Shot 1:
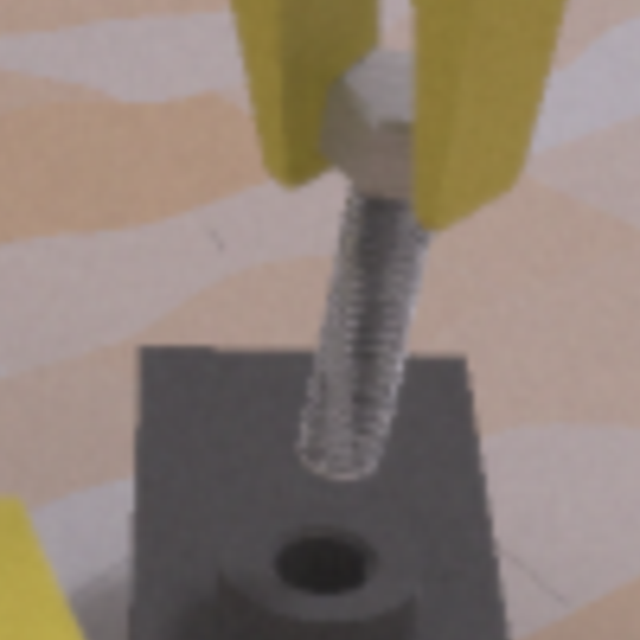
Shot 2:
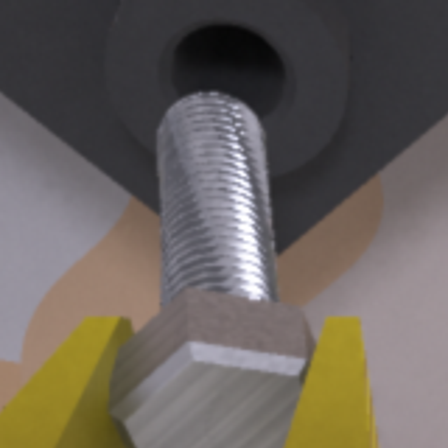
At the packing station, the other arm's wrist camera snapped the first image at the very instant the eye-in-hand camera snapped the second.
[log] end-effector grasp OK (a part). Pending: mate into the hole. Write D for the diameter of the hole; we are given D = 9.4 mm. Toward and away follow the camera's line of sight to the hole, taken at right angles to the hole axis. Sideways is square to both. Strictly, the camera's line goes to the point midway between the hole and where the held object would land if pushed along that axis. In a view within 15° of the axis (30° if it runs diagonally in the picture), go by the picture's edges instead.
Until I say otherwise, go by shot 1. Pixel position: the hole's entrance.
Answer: [322, 559]
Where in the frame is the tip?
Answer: [338, 454]
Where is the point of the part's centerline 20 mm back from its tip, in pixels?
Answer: [376, 277]
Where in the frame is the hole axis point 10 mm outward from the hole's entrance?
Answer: [330, 473]
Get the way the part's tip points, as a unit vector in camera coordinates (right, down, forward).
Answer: [-0.10, 0.71, 0.70]
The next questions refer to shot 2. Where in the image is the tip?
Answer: [211, 135]
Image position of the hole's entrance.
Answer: [227, 80]
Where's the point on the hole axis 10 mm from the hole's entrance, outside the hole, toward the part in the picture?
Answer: [216, 138]
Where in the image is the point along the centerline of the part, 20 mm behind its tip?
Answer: [219, 273]
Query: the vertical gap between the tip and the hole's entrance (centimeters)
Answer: 1.1
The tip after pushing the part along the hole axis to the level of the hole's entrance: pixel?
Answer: [224, 67]
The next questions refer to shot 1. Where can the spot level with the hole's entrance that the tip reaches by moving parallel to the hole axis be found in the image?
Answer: [329, 553]
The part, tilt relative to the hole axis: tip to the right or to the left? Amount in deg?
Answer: 5 degrees left
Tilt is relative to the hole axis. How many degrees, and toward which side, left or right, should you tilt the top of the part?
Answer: 5 degrees, left
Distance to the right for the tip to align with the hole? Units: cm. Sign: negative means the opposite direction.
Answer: -0.1
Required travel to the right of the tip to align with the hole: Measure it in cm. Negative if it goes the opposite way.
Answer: -0.1
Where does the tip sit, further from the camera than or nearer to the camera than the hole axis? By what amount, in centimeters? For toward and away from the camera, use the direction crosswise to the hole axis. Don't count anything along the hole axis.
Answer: 0.1 cm further
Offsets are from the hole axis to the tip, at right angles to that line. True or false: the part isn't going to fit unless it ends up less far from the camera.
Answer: True
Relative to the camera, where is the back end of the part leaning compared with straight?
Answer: Toward the camera
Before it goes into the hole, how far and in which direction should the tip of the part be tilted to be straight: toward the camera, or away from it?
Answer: 4° toward the camera
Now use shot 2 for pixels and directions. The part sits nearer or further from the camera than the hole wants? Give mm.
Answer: Nearer, 1 mm.
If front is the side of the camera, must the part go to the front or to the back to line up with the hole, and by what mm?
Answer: To the back, 1 mm.
